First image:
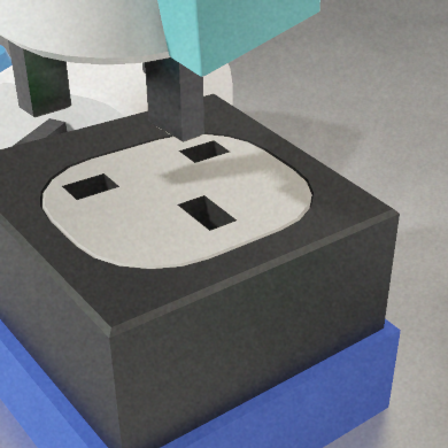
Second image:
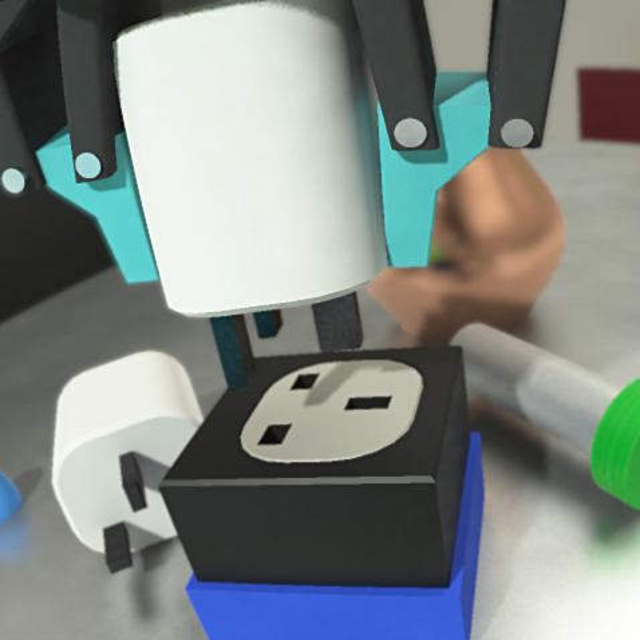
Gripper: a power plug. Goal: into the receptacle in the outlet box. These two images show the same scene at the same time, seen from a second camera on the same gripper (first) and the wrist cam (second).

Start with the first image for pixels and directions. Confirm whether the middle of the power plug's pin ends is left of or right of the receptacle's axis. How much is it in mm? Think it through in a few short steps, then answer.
Leading end at (145, 112), receptacle at (181, 192)
Gap along the axis ≈ 14.6 mm
Pushed straight in, it lands at (151, 194)
Its miss has a component of 29.9 px left
Scale that way ≈ 6.27 px/mm
Offset = 29.9 / 6.27 = 4.8 mm
Answer: 4.8 mm left
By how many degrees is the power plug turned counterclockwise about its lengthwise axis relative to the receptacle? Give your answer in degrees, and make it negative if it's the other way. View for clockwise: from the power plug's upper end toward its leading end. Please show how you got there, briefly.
Across its leading end, its midline runs from (62, 139) to (217, 89)
Matched to the receptacle, that would run from (57, 135) to (222, 92)
So it's rolled about 5° counterclockwise
Answer: 5
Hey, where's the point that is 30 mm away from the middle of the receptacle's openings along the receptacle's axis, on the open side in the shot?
(173, 12)
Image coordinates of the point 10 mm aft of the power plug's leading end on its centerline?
(141, 49)
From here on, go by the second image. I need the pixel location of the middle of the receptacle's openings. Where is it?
(333, 404)
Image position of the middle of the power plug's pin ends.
(304, 350)
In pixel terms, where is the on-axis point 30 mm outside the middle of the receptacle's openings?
(306, 267)
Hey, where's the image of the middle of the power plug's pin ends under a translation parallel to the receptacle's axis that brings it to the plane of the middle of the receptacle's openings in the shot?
(318, 415)
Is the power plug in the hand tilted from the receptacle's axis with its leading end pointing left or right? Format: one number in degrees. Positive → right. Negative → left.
0
